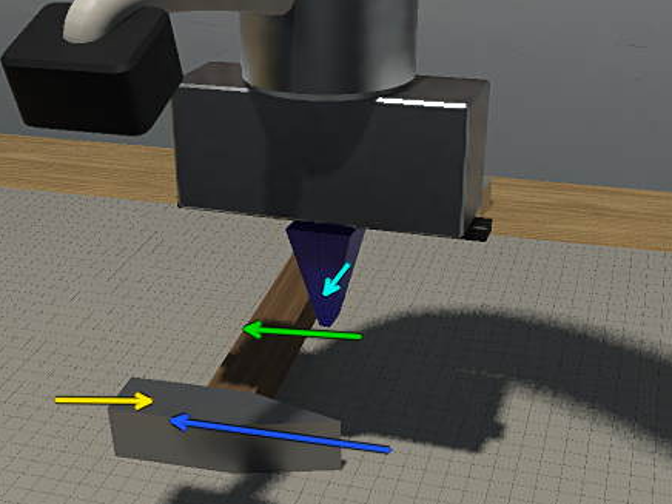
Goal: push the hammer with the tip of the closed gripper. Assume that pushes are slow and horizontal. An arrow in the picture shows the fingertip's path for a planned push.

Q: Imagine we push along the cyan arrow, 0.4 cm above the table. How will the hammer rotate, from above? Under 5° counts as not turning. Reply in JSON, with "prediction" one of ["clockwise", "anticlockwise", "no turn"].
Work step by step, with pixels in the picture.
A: The push goes from [347, 265] to [325, 293].
In the picture, it goes mostly down.
The center of mass is at [215, 418]. Projected to the push's height, it's at [216, 433].
The push's line passes through the center of mass.
Pushing down, through the center of mass, slides it with almost no turn.
Answer: {"prediction": "no turn"}
